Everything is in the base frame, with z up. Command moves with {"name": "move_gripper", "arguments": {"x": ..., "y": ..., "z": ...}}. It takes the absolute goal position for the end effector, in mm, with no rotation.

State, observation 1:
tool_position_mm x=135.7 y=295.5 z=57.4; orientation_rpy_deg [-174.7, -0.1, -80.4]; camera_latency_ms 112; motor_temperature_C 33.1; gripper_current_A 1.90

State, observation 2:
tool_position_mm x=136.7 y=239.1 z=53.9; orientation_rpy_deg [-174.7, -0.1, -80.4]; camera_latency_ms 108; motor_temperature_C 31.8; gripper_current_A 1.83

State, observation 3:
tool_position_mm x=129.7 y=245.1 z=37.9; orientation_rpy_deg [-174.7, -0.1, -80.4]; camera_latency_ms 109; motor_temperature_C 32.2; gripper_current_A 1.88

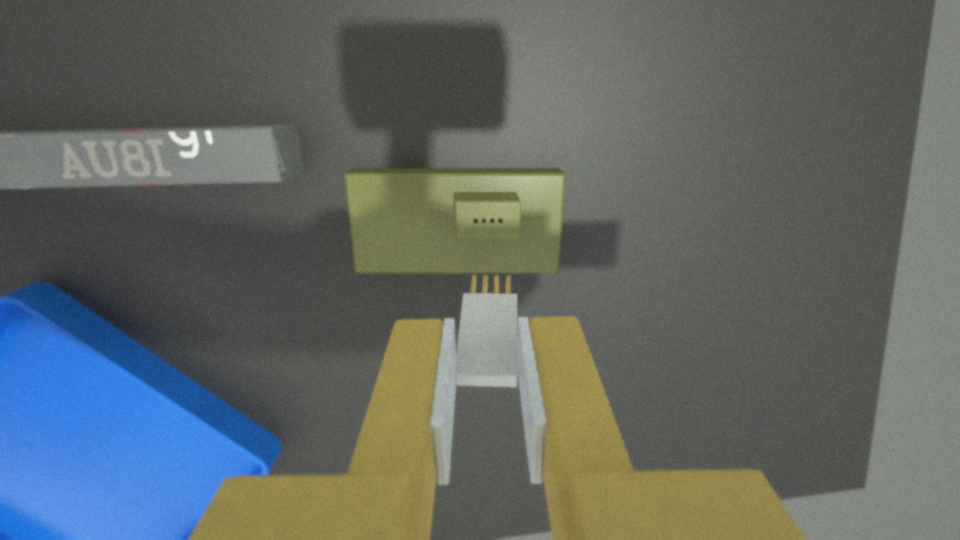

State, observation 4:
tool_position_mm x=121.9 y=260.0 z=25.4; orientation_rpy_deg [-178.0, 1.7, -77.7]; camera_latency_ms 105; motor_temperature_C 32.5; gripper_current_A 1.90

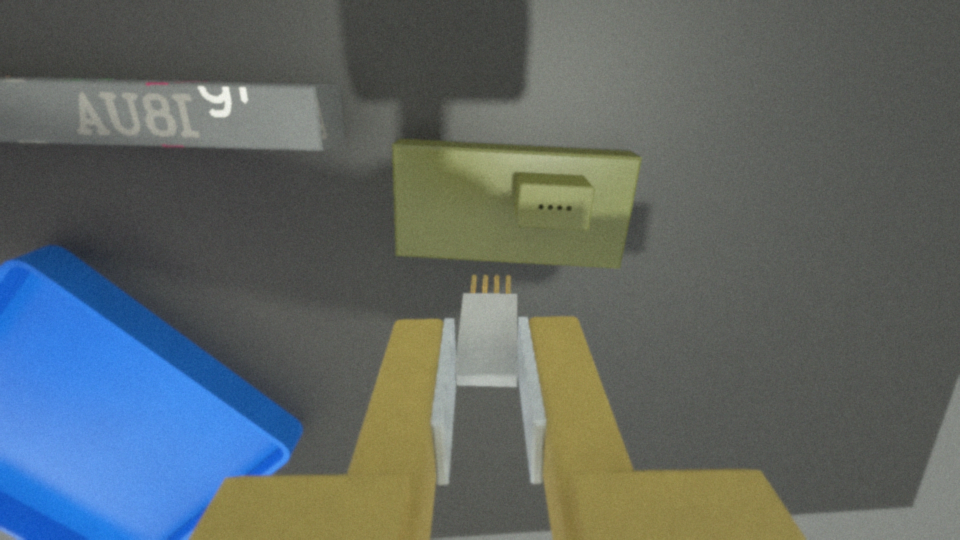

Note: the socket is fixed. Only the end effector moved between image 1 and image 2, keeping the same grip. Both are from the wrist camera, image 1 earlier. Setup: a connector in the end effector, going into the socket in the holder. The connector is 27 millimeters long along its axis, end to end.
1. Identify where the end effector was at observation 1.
x=135.7 y=295.5 z=57.4
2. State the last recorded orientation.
[-178.0, 1.7, -77.7]
